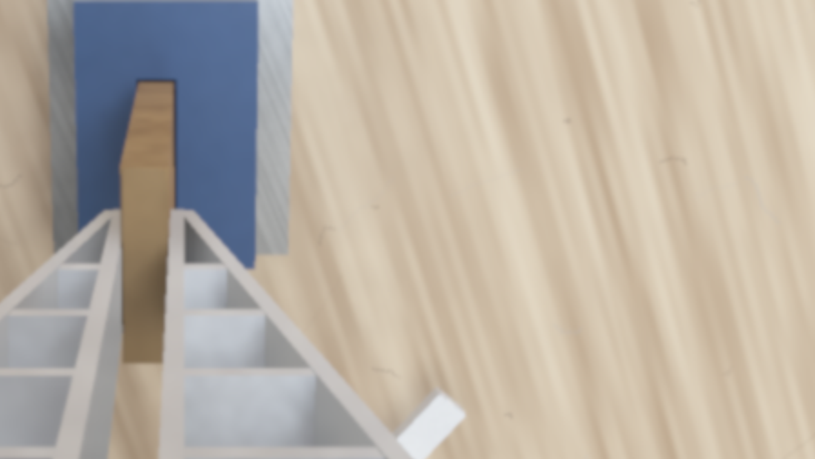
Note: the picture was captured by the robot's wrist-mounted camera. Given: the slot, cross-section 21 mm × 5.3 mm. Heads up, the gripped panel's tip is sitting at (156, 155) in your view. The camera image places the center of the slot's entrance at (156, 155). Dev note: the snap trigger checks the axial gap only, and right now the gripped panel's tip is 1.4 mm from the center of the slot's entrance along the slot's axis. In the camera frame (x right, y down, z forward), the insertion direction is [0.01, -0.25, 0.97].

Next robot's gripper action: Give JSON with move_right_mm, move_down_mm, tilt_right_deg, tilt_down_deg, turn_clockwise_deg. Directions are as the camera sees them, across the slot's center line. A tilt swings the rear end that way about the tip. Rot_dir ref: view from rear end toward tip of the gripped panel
{"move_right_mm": 0.0, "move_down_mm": 0.3, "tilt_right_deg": 0, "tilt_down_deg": 0, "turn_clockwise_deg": 0}
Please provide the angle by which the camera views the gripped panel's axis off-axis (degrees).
12
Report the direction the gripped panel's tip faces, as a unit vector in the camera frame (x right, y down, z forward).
[0.00, -0.25, 0.97]
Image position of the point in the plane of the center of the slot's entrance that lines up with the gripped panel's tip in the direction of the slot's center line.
(156, 153)
